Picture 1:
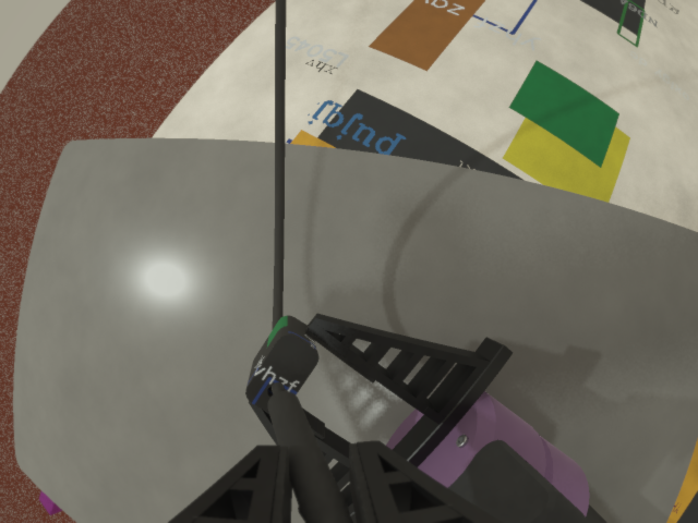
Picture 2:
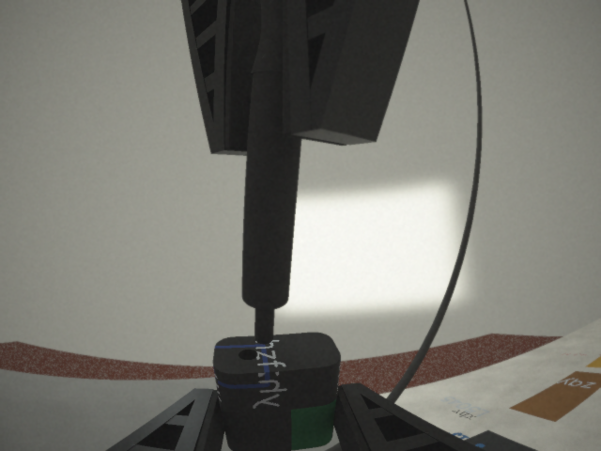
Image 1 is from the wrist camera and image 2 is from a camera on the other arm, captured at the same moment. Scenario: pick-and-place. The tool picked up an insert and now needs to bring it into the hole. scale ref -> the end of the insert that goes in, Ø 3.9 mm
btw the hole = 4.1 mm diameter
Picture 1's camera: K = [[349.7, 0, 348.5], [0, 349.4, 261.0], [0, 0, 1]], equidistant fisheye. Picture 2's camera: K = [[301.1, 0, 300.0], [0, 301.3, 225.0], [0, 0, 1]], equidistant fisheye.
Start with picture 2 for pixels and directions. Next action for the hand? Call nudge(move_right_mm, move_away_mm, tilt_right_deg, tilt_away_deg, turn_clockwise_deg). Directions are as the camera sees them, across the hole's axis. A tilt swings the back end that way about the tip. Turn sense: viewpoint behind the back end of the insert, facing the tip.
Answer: nudge(-3.5, -0.5, -3, 10, 0)
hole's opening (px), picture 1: [273, 392]
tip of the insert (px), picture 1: [277, 387]
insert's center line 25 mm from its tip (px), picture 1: [294, 433]
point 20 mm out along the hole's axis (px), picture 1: [271, 423]
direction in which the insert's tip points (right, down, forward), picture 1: [-0.33, -0.13, 0.93]
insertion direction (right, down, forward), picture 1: [-0.17, -0.07, 0.98]
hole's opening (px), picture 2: [248, 354]
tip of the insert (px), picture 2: [263, 338]
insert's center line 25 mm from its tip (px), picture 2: [268, 225]
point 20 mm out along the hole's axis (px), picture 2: [243, 265]
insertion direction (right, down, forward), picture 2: [-0.01, 0.98, 0.17]
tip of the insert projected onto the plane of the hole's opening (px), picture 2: [264, 352]
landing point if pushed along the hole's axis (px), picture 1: [277, 382]
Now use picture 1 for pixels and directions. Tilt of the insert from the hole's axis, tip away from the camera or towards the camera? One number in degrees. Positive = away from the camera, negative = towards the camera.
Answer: -2
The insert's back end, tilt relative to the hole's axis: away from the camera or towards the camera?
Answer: away
